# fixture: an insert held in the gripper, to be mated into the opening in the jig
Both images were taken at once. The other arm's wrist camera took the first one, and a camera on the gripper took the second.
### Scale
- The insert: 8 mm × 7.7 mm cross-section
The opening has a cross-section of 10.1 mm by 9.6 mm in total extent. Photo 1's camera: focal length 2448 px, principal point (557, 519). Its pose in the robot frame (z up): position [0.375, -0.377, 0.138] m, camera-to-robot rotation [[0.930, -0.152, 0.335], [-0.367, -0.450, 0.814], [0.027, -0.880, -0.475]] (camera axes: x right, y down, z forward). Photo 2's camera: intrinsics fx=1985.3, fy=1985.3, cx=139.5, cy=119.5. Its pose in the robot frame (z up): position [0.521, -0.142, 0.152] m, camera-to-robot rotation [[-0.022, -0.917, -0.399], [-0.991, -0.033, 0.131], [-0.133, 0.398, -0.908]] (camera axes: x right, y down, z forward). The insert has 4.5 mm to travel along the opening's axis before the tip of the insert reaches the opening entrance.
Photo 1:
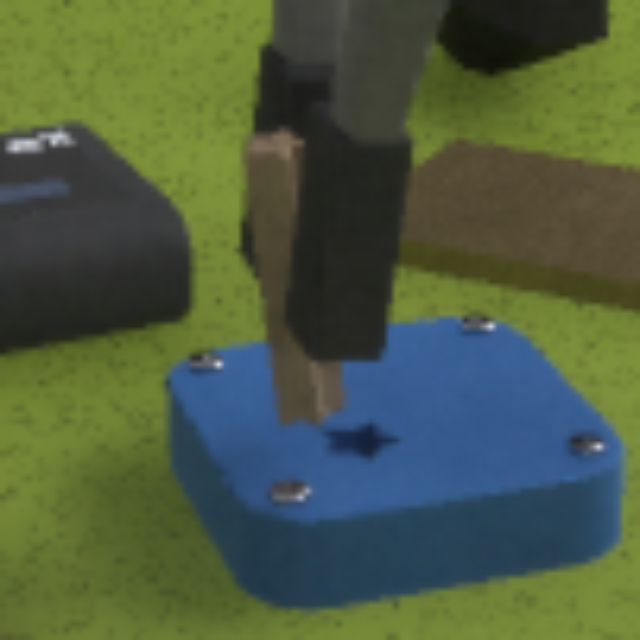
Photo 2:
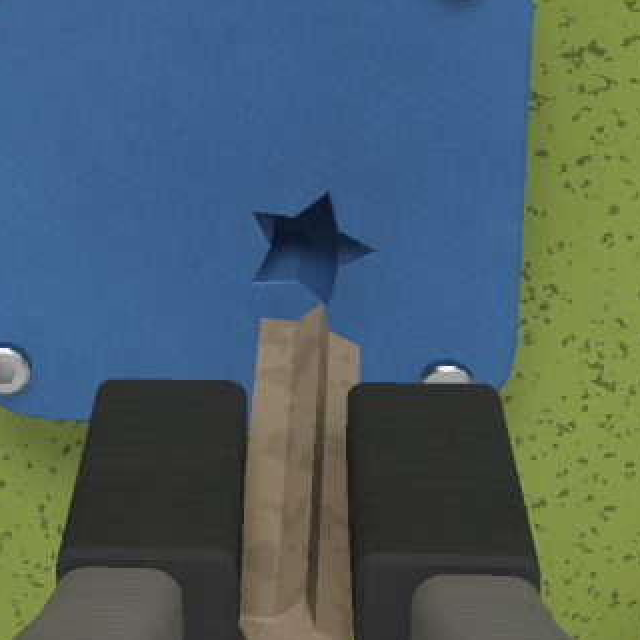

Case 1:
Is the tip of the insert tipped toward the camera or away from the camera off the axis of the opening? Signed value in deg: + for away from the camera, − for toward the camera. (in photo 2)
-6
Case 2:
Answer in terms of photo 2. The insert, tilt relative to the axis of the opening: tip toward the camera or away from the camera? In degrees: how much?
toward, 6°
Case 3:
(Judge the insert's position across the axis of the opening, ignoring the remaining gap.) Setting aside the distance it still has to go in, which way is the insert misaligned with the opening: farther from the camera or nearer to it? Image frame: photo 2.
Farther
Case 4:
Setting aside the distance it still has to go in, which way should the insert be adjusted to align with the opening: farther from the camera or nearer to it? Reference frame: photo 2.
Nearer
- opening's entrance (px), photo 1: (358, 440)
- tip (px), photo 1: (309, 412)
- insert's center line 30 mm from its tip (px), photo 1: (277, 168)
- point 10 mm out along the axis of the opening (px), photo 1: (357, 361)
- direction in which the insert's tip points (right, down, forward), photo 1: [0.06, 0.85, 0.52]
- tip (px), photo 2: (305, 343)
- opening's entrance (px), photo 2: (307, 250)
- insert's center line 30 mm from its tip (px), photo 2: (287, 614)
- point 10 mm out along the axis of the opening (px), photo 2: (299, 311)
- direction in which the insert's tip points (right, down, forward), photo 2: [0.11, -0.49, 0.86]
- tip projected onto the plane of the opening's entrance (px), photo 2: (308, 315)
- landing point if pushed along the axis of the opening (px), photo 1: (310, 448)
